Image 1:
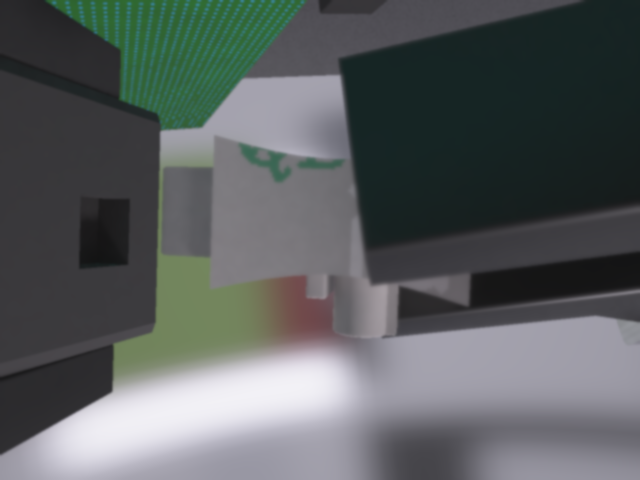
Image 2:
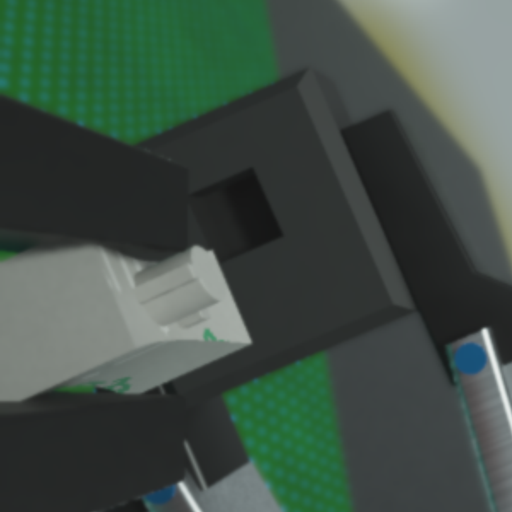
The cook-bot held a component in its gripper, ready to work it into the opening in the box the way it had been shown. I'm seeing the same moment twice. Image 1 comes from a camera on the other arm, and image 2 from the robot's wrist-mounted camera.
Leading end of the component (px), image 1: (180, 211)
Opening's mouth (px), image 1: (106, 231)
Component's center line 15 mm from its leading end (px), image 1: (311, 216)
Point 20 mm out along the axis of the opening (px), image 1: (227, 236)
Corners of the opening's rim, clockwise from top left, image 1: (80, 193), (130, 198), (128, 265), (78, 269)
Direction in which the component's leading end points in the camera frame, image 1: [-0.98, -0.05, 0.18]
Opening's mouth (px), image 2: (234, 216)
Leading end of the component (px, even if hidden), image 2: (194, 324)
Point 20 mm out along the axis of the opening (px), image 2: (173, 215)
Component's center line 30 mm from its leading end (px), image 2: (36, 323)
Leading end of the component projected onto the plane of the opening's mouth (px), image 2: (254, 307)
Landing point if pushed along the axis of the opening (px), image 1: (35, 208)
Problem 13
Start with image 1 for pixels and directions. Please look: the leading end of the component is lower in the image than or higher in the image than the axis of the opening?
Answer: Higher
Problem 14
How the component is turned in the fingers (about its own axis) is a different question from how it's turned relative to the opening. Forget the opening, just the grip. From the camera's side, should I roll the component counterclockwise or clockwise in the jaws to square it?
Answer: clockwise
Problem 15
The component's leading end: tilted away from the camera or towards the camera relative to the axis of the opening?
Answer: Towards
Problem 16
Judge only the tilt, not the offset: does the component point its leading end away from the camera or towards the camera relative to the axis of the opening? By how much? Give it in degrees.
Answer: Towards, 7°
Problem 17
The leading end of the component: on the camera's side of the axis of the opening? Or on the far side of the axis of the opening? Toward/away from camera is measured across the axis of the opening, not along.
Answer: Camera's side
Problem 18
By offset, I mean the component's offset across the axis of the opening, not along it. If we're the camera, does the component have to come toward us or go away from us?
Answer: away from us
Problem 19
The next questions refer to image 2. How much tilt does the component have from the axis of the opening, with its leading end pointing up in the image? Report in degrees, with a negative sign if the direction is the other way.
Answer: -7
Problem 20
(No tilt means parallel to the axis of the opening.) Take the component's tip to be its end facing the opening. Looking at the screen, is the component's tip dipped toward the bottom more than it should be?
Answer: Yes
